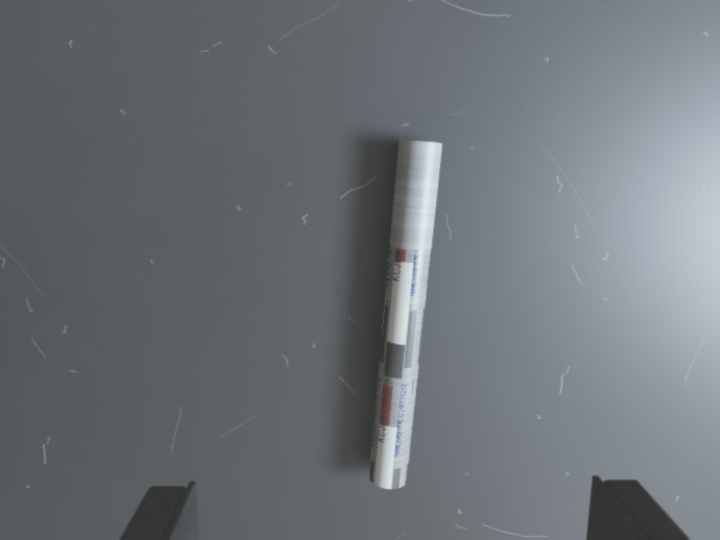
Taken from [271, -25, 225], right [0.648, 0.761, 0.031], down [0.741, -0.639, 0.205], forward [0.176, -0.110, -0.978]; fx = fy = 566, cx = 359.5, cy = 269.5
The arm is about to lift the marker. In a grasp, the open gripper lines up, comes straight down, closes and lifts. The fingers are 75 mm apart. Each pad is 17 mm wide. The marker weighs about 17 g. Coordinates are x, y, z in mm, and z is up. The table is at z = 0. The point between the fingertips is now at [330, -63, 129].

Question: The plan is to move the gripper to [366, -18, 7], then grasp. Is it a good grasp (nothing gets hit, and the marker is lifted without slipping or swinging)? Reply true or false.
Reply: false

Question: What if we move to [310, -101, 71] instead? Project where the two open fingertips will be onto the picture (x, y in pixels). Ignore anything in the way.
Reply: [101, 426] and [359, 423]

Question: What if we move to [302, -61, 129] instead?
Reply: [96, 411] and [507, 407]

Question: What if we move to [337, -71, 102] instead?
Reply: [219, 488] and [529, 483]

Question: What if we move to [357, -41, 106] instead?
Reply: [372, 480] and [688, 476]
